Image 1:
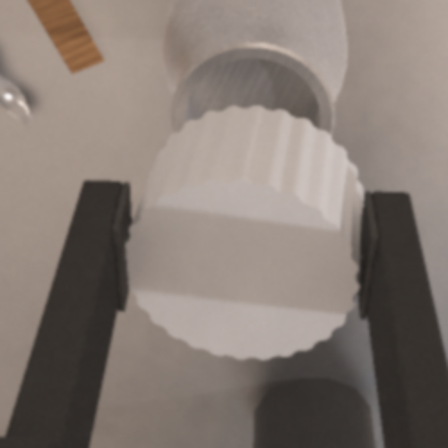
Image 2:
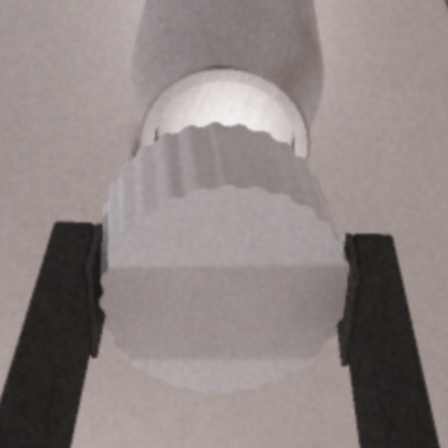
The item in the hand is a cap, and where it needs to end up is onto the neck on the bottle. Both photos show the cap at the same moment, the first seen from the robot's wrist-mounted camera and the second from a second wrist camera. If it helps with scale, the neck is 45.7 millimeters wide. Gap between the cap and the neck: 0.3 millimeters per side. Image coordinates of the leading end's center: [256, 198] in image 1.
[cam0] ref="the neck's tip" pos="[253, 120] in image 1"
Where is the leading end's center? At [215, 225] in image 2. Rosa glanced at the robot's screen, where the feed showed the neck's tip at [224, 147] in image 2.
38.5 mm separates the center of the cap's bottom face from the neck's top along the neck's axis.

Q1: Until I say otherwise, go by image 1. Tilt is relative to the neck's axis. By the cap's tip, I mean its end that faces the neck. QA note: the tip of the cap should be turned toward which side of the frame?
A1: Left

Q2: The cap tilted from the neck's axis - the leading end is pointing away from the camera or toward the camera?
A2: Toward

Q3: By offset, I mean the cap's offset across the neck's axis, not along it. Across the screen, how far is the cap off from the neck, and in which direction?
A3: 1 mm to the right
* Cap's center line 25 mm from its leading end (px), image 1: [242, 265]
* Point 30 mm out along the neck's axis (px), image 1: [251, 178]
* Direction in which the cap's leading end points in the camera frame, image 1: [0.10, -0.63, 0.77]
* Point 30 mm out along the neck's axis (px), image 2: [222, 207]
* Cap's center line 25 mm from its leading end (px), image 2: [225, 285]
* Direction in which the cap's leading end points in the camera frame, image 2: [-0.13, -0.57, 0.81]
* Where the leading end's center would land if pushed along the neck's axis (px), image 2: [219, 146]
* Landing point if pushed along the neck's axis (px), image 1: [258, 121]
